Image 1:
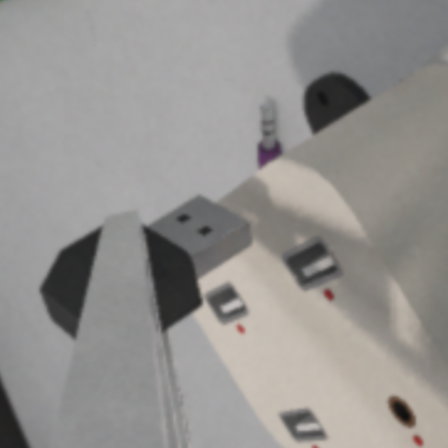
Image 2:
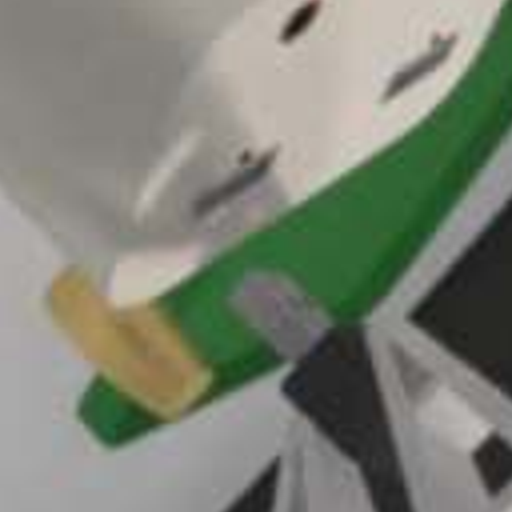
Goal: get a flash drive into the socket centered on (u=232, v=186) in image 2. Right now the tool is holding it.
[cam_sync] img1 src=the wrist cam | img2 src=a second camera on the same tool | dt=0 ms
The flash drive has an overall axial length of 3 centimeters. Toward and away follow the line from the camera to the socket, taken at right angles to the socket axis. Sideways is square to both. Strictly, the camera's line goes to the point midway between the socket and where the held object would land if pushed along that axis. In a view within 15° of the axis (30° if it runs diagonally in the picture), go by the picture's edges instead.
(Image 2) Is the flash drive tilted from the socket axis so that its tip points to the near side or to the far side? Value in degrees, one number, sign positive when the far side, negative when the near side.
0
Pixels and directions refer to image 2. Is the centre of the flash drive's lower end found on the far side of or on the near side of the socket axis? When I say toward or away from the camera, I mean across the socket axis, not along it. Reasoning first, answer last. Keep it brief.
Image 2: tip at (255, 285), socket at (232, 186)
Image 1: tip at (226, 218), socket at (311, 264)
Let g be the gap along the axis, d the offset away from image 2's camera, and s the offset downward in image 2
s ≈ 6.5 mm
In image 2 it looks 10.2 mm out along the axis: 0.95 g + 0.32 d - 0.01 s = 10.2
In image 1 it looks -12.9 mm across the axis (down is positive): -0.84 d - 0.55 s = -12.9
Solving: g = 7.1 mm, d = 11.1 mm
=> far side
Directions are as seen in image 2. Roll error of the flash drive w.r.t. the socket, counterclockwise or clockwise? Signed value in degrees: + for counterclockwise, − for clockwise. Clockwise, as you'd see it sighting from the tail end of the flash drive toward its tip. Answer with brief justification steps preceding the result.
Across its tip, its midline runs from (243, 299) to (267, 271)
Matched to the socket, that would run from (250, 296) to (260, 274)
So it's rolled about 39° clockwise
=> -39
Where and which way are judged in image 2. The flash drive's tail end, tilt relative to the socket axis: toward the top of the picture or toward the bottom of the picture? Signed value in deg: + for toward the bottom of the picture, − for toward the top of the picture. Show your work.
Tip at (255, 285)
20 mm back along its center line: (373, 400)
If it were straight, that would be at (373, 400)
The difference has a component of 0.0 px toward the bottom of the picture
At about 8.63 px/mm, that's 0.0 / 8.63 = 0.0 mm
Its tail end leans asin(0.0 / 20) = 0° that way
=> 0
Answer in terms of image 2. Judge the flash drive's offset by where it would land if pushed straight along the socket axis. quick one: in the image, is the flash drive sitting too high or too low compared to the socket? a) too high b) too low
b
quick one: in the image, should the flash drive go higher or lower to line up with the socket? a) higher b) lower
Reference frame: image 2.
a
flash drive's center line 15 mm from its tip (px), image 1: (147, 267)
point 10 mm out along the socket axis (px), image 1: (261, 298)
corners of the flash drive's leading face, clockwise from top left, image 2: (249, 270), (284, 272), (260, 299), (224, 299)
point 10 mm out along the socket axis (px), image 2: (293, 244)
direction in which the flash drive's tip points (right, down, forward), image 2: [-0.66, -0.62, 0.42]
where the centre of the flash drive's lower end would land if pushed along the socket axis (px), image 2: (215, 246)
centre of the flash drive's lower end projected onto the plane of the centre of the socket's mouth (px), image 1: (261, 196)
